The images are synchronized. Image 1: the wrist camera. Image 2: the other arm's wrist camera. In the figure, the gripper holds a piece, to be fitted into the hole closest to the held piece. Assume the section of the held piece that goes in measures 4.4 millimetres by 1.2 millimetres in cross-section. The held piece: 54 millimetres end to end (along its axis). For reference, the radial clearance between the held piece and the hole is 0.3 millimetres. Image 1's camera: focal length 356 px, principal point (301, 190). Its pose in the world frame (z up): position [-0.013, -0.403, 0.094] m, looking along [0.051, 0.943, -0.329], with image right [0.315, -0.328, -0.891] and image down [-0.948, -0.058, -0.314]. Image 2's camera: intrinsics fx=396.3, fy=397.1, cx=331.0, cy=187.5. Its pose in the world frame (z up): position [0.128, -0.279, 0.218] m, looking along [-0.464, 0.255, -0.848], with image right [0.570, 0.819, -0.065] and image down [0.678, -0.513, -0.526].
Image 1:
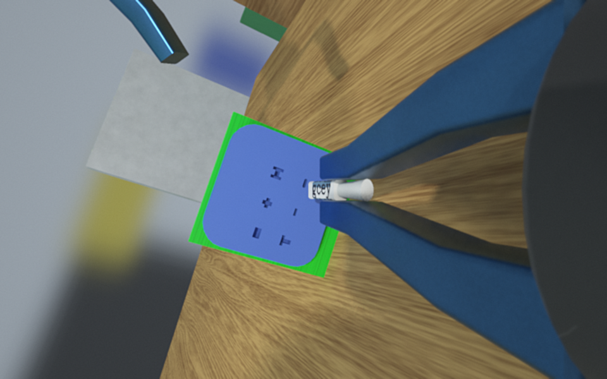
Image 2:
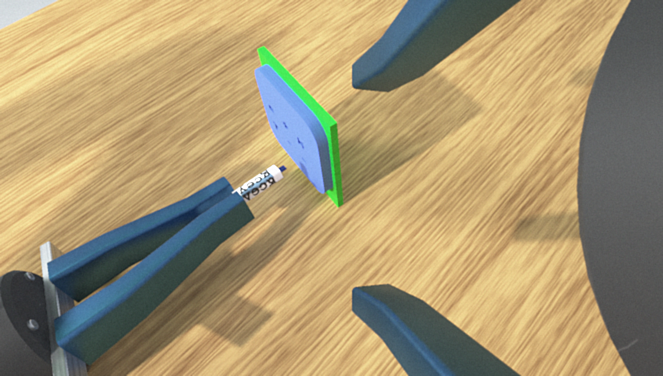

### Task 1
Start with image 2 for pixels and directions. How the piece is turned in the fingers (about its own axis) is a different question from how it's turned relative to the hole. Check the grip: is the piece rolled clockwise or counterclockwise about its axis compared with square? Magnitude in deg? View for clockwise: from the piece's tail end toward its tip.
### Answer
Hard to tell from this view: somewhere between 26 deg clockwise and 3 deg counterclockwise. A closer look or another angle would help.
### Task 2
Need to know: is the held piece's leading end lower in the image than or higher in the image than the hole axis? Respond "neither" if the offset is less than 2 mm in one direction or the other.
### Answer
Higher
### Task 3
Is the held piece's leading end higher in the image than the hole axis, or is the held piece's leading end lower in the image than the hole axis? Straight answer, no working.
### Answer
Higher
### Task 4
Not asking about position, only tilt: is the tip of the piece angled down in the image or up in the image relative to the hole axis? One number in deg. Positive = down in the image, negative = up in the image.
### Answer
-3
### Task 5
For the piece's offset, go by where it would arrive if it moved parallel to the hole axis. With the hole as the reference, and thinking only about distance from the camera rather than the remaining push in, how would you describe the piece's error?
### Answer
Further from the camera than the target
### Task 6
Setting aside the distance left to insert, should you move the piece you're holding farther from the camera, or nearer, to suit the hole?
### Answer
Nearer
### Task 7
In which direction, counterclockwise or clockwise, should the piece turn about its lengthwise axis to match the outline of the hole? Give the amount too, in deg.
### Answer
Unclear from this view: probably between 38 deg clockwise and 8 deg clockwise. I'd look again from closer, or from another side.
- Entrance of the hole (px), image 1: (304, 183)
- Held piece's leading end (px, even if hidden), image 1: (311, 190)
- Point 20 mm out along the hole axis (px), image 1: (319, 184)
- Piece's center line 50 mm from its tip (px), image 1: (361, 190)
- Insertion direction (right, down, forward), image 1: [-0.33, -0.06, 0.94]
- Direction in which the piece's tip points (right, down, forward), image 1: [-0.35, 0.00, 0.94]
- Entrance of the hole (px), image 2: (304, 160)
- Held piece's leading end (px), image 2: (284, 167)
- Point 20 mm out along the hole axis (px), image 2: (274, 177)
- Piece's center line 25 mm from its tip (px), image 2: (248, 191)
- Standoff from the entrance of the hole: 11 mm
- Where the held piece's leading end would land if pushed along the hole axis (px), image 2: (301, 157)
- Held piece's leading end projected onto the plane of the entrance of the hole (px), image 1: (303, 188)
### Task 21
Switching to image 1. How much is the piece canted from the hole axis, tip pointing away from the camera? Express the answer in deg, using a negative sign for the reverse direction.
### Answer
-1
